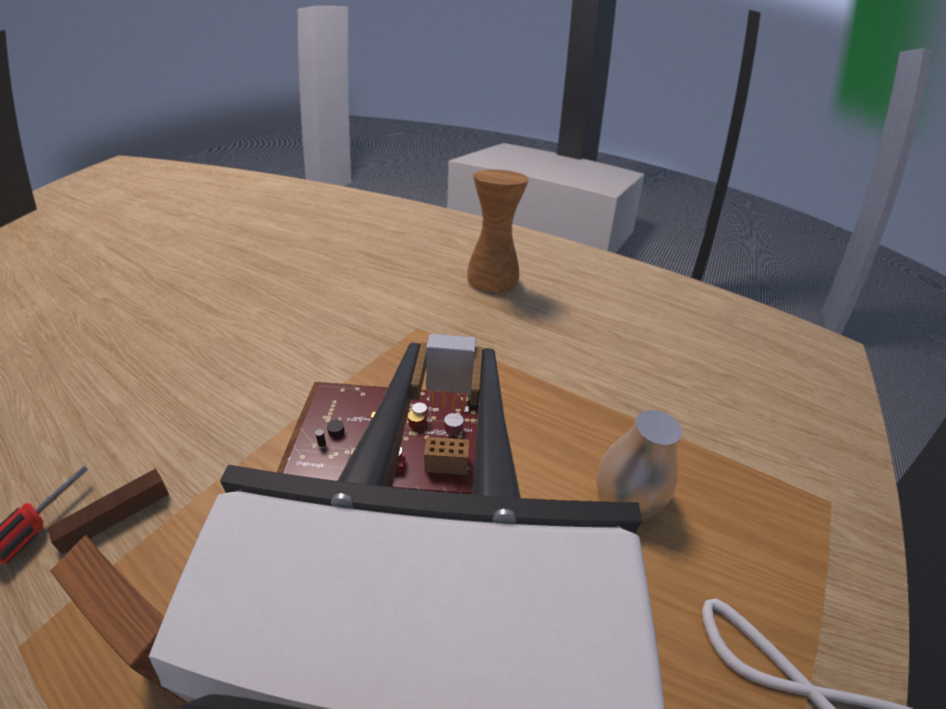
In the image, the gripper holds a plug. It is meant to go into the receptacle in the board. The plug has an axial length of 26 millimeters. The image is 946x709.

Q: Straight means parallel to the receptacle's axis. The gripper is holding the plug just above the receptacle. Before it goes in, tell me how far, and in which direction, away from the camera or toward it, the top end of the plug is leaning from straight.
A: 2.3 degrees, away from the camera

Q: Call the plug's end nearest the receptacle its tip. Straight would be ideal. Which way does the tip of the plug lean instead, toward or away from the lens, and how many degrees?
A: Toward the lens, 2.3°

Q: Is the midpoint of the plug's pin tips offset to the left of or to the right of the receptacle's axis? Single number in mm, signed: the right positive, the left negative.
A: 0.4

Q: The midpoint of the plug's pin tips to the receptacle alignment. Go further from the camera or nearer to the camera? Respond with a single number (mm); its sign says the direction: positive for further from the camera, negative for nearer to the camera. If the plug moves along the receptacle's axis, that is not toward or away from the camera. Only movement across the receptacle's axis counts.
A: -4.3

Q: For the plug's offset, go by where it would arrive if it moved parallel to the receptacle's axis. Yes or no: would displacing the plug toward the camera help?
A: Yes
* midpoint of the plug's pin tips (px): [448, 405]
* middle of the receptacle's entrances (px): [446, 447]
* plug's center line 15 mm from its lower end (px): [450, 370]
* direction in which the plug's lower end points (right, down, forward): [-0.06, 0.82, 0.57]
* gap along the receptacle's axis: 16.9 mm
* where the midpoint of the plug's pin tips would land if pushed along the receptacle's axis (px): [448, 438]
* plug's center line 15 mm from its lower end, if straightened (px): [449, 371]
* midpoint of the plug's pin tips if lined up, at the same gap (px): [447, 413]
